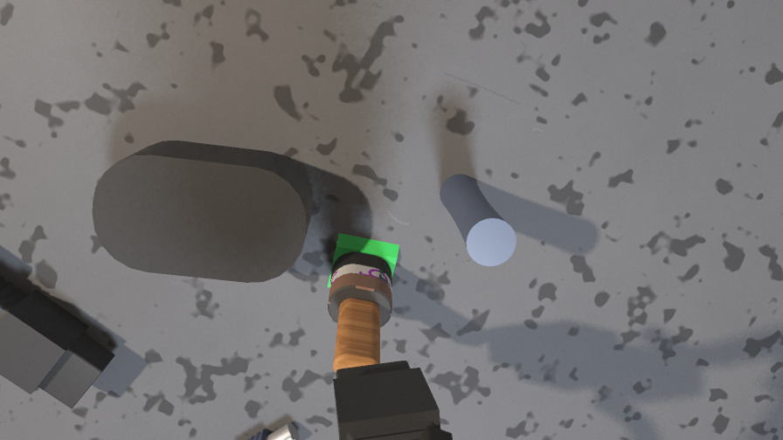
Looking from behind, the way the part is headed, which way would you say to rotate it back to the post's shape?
Clockwise.

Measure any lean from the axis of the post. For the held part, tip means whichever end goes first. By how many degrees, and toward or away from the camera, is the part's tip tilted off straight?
13 degrees, away from the camera.

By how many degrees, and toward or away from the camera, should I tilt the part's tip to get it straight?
13 degrees, toward the camera.

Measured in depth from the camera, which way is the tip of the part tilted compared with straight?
Away from the camera

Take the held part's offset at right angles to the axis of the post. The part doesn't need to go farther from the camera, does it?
Yes, it does.

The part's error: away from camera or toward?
Toward the camera.

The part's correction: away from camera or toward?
Away from the camera.

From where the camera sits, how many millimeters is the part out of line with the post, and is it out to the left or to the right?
4.8 mm, to the right

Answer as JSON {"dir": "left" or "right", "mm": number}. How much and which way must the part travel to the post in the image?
{"dir": "left", "mm": 4.8}

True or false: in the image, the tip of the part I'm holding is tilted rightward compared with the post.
False

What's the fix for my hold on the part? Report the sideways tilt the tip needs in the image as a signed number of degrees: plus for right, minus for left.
7°
